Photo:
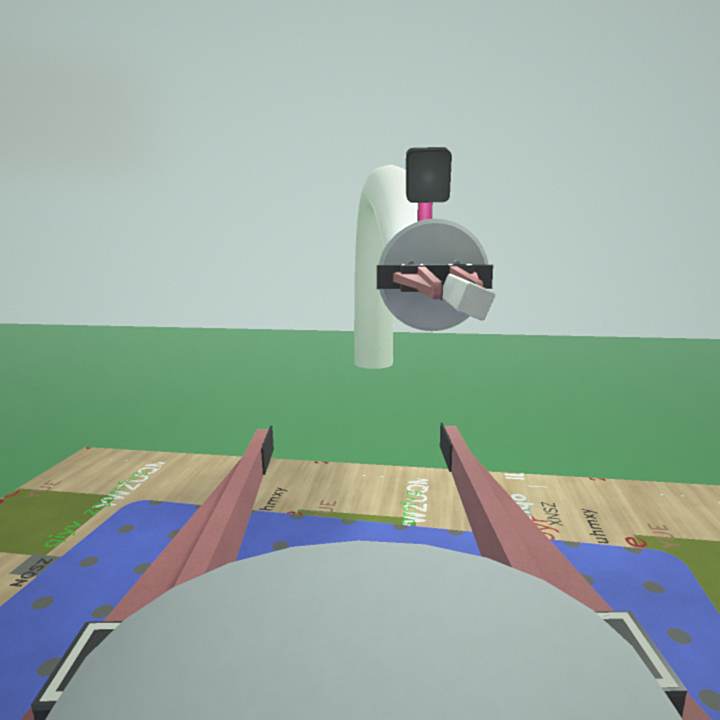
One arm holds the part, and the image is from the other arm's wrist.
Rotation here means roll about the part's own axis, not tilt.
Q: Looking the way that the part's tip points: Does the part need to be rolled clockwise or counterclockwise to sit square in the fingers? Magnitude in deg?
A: clockwise, 22 degrees
